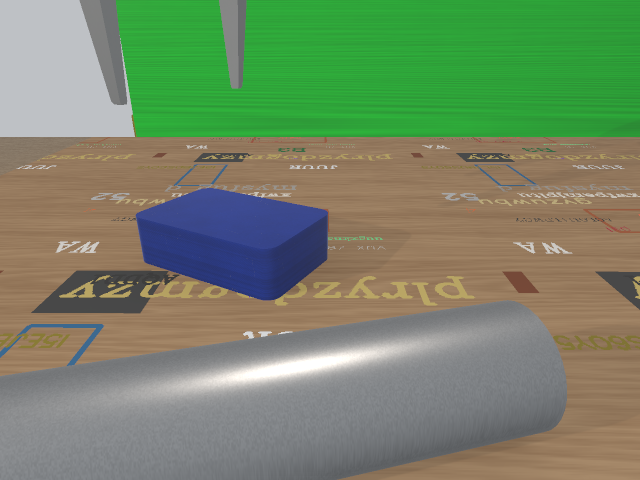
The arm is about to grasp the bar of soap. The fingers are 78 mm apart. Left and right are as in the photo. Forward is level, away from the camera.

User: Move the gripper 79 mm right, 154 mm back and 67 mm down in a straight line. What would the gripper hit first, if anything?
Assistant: The steel rod
